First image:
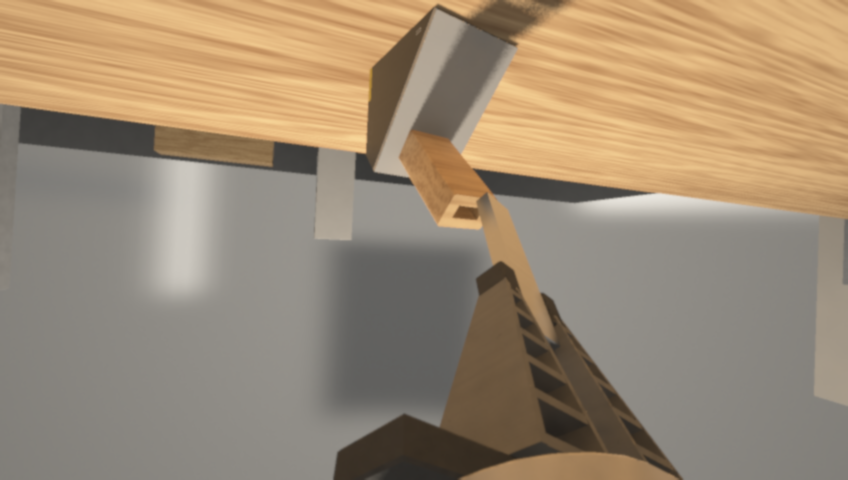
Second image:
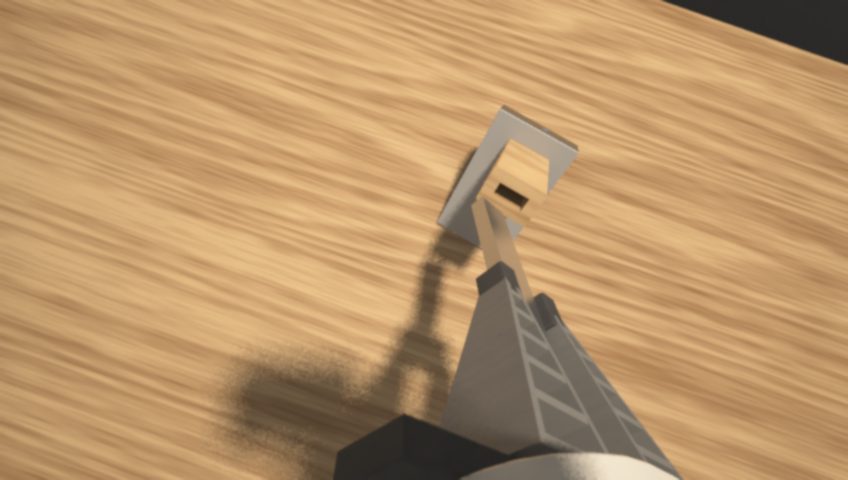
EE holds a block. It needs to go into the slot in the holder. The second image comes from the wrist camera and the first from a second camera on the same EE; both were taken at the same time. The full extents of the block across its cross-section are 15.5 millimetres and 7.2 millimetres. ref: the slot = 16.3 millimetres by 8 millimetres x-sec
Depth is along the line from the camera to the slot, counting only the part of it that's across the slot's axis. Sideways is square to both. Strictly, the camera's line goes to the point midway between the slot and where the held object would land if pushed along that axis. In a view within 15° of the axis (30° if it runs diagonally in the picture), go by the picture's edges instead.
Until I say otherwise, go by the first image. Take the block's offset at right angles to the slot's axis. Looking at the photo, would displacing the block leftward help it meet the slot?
Yes
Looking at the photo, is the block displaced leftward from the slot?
No
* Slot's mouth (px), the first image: (468, 213)
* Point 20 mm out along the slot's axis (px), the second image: (505, 213)
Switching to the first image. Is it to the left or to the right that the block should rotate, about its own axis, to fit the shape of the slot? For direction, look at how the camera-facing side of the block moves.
Left
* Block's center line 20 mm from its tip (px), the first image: (499, 229)
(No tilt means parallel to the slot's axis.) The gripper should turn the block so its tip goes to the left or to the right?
So the tip goes to the left.
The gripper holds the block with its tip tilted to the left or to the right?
The tip is tilted to the right.
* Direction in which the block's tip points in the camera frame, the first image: [-0.02, -0.62, 0.79]
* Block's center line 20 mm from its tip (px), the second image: (494, 233)
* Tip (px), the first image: (491, 205)
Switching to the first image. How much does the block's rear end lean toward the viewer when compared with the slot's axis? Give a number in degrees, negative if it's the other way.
19
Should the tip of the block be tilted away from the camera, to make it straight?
No
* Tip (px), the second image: (487, 209)
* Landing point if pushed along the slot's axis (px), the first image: (487, 199)
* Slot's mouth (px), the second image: (510, 197)
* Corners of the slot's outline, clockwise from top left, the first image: (459, 205), (484, 208), (476, 220), (451, 217)
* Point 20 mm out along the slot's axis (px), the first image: (487, 240)
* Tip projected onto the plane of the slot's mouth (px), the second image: (488, 205)
